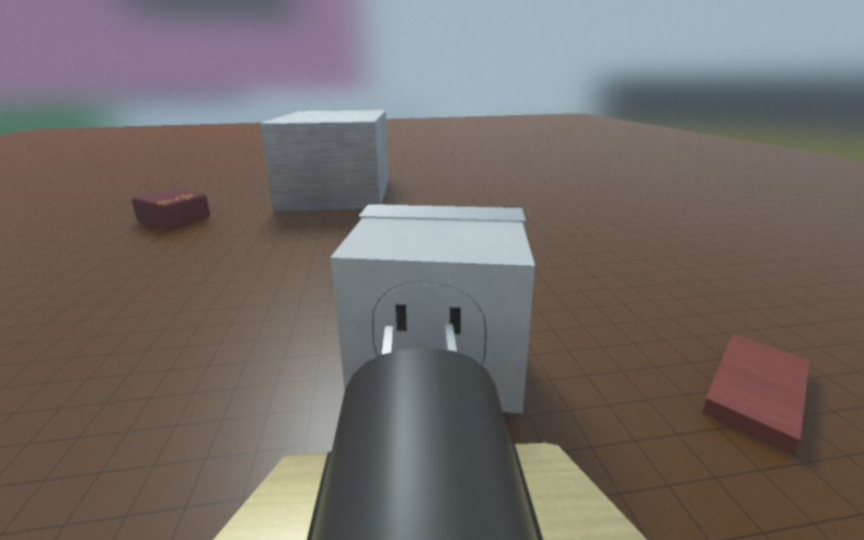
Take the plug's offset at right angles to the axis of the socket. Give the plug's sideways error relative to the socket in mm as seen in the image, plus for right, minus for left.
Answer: -1.1 mm
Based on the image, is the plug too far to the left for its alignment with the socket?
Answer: Yes
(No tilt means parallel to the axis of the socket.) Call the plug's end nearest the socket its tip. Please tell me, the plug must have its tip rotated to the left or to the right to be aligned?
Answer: To the right.
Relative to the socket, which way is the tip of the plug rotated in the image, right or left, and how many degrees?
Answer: Left, 9 degrees
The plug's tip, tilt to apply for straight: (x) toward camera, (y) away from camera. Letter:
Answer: x
